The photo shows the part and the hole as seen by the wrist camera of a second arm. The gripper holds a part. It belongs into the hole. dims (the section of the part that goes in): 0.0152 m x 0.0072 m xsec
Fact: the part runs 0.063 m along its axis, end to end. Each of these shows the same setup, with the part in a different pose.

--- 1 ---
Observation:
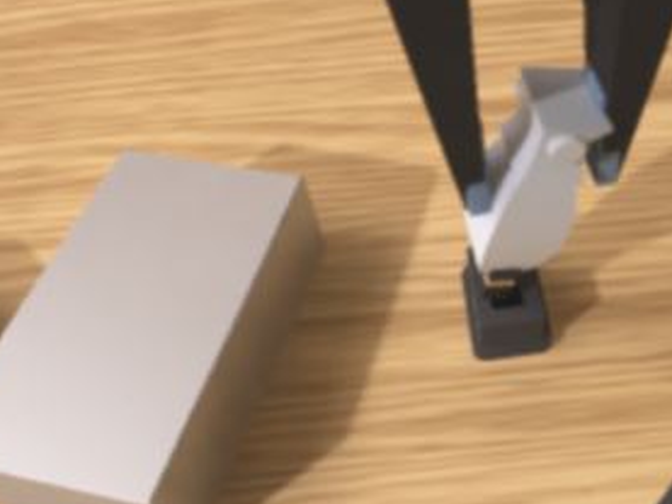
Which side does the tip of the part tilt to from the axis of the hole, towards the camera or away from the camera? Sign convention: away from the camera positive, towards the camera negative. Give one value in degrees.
-1
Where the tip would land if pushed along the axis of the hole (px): (486, 282)

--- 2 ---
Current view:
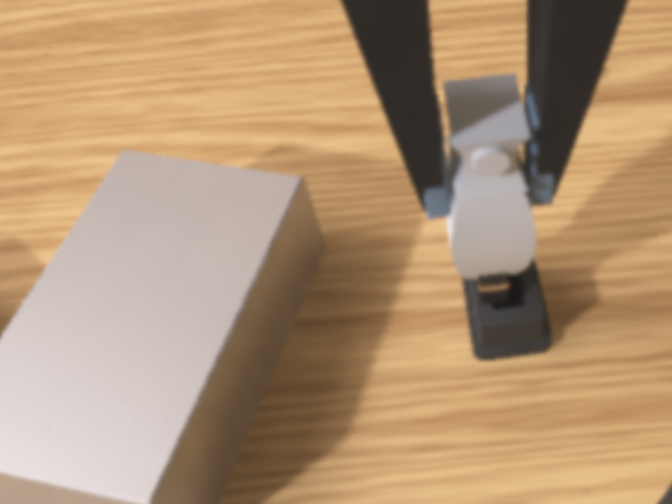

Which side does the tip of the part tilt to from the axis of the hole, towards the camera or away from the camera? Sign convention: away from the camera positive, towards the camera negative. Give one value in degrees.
2
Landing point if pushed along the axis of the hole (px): (490, 282)

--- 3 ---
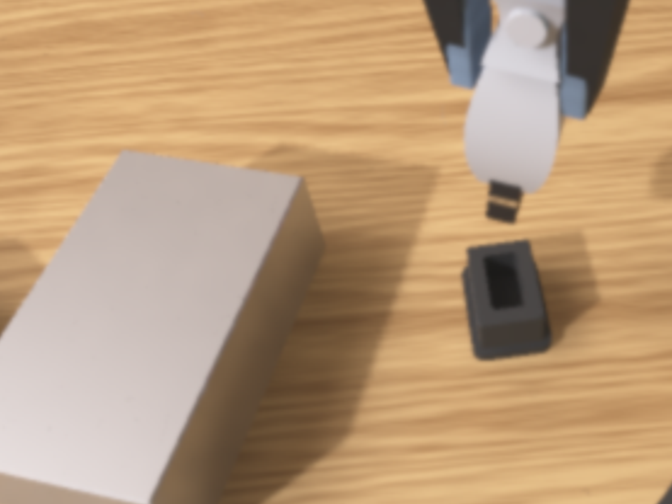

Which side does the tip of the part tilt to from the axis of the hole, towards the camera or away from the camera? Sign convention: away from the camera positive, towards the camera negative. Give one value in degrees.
-1
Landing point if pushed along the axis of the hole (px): (508, 265)

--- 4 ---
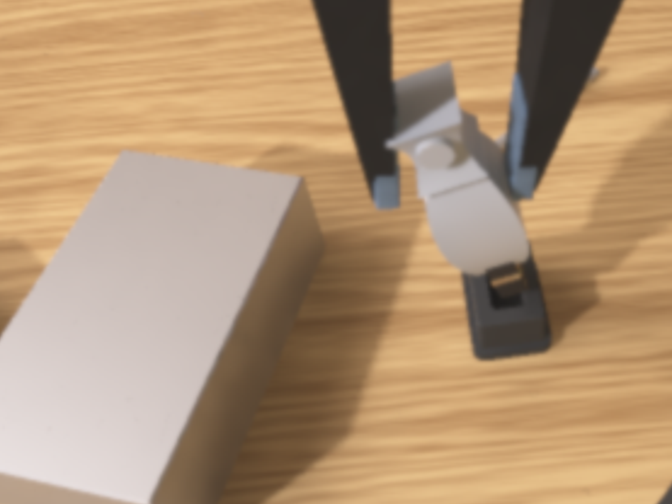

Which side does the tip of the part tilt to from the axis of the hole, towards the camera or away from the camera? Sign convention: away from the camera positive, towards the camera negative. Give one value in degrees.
1
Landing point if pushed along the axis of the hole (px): (510, 285)

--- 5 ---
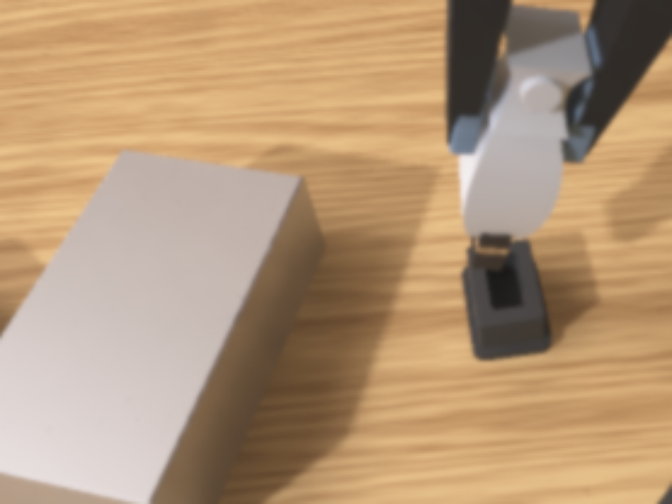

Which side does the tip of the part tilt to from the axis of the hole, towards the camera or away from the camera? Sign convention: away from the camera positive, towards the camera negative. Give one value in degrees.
-1
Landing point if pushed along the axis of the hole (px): (487, 289)

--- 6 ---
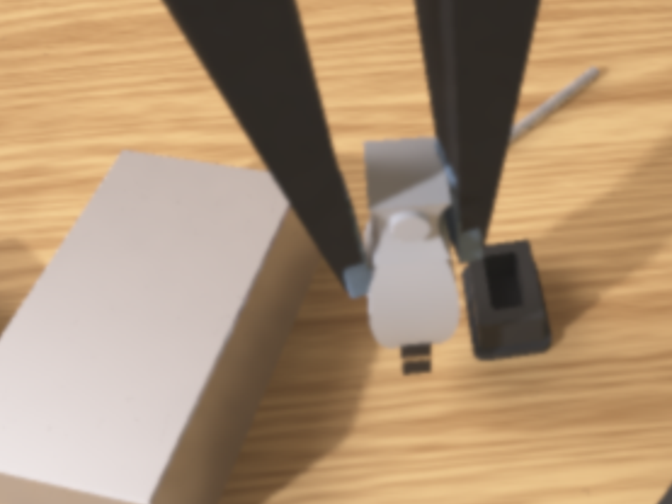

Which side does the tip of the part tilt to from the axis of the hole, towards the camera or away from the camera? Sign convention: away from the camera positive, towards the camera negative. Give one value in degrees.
-2
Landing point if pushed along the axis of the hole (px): (414, 350)

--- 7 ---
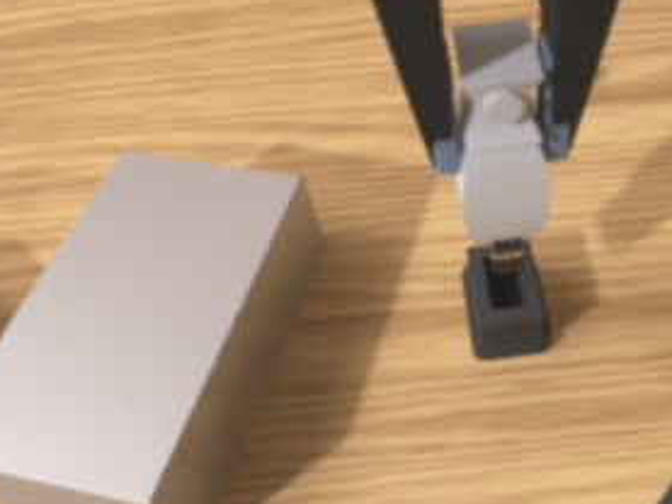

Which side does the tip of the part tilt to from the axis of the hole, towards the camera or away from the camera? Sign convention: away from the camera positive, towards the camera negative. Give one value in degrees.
0
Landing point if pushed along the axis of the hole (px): (504, 280)
